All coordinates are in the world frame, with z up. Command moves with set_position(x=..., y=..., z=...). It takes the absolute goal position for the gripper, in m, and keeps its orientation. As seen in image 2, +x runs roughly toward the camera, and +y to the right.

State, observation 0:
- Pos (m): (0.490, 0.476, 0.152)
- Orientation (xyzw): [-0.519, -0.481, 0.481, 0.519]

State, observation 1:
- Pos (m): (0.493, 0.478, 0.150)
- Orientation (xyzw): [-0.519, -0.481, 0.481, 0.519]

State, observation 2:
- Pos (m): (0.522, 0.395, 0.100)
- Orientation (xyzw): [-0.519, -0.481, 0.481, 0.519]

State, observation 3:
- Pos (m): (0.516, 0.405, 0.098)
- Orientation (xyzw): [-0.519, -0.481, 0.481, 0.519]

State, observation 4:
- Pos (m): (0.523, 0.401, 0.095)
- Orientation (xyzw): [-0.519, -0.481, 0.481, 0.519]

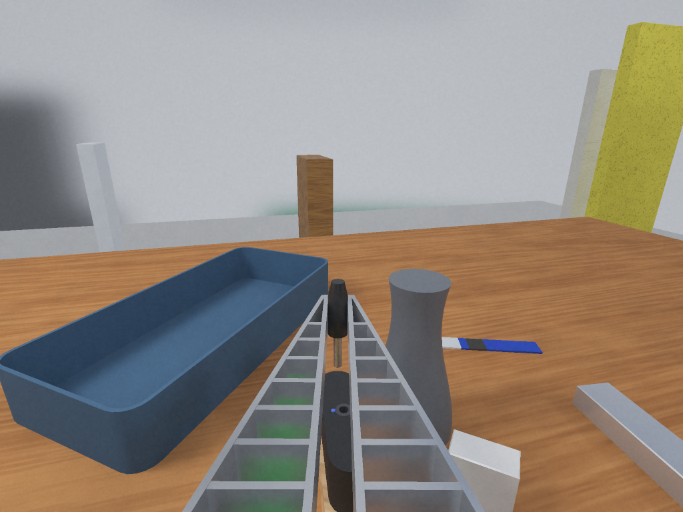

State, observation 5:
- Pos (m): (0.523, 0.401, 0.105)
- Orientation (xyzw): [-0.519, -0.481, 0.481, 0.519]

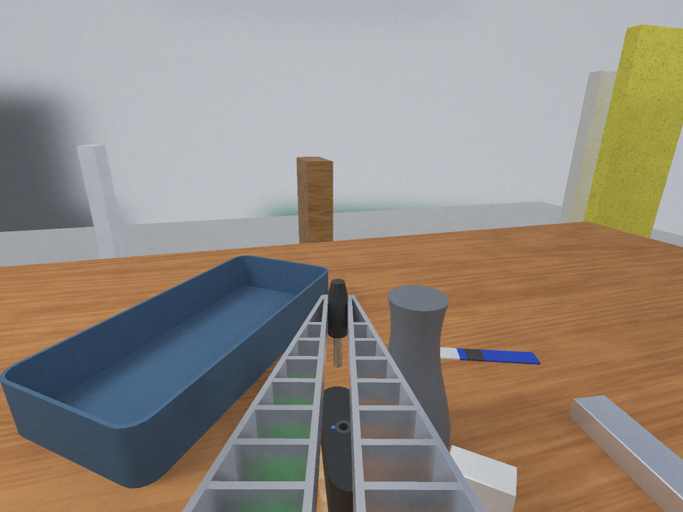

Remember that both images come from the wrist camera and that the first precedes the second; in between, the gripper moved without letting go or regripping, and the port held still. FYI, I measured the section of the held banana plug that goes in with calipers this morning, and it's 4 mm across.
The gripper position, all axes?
(0.523, 0.401, 0.105)
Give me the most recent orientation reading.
[-0.519, -0.481, 0.481, 0.519]
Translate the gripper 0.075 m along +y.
set_position(x=0.523, y=0.476, z=0.105)
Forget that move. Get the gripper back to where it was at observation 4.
set_position(x=0.523, y=0.401, z=0.095)
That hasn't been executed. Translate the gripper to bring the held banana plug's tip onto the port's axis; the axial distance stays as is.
set_position(x=0.531, y=0.403, z=0.105)
